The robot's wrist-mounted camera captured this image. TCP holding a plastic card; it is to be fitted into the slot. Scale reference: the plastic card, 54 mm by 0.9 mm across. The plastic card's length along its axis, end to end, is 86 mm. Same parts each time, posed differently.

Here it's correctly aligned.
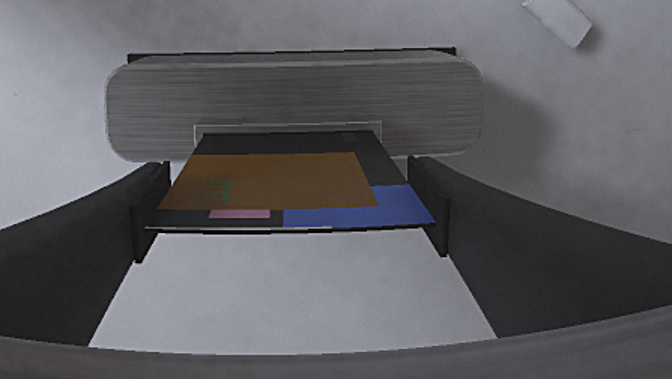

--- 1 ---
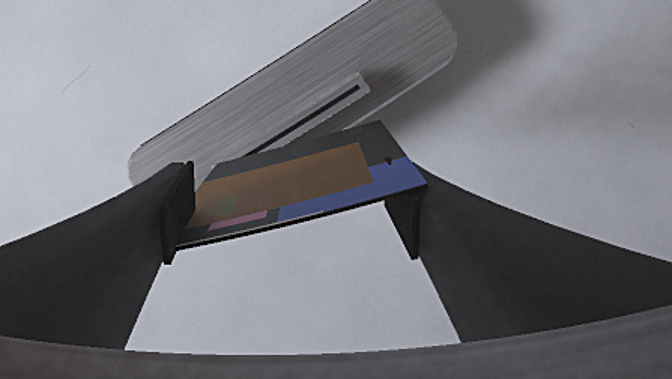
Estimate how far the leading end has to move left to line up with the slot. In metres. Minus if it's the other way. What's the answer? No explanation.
0.003
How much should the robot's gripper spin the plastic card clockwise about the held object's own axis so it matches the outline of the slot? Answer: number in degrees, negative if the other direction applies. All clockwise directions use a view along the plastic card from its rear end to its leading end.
-17
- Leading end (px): (298, 143)
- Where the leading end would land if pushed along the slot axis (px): (299, 137)

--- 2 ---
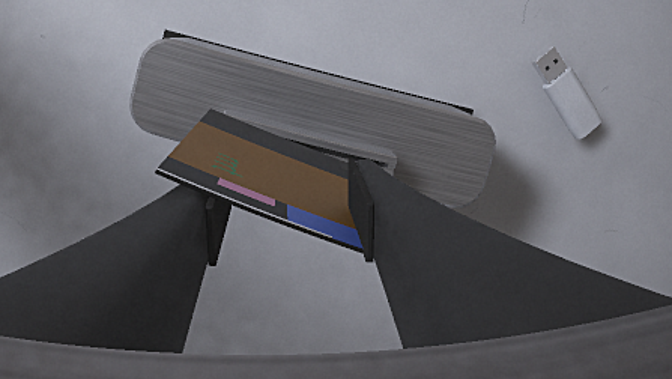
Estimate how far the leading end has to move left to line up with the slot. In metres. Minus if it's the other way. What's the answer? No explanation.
-0.007
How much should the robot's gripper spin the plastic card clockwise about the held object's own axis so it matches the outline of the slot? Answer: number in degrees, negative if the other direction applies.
-7
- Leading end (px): (288, 141)
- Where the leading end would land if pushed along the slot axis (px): (288, 138)

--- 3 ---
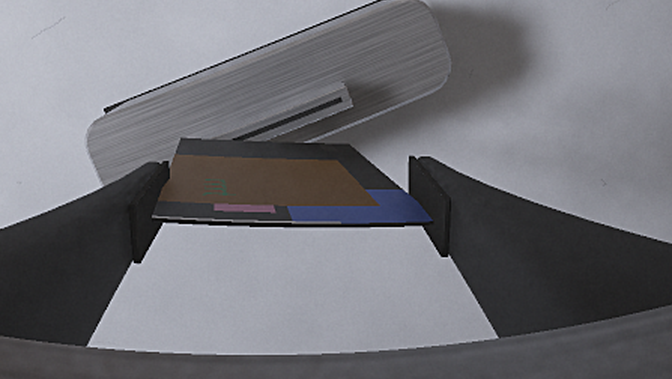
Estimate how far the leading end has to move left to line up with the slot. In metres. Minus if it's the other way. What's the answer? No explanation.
0.001
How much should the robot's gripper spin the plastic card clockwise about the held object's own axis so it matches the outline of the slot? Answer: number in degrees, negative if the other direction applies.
-25
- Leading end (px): (265, 142)
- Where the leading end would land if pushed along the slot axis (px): (266, 140)
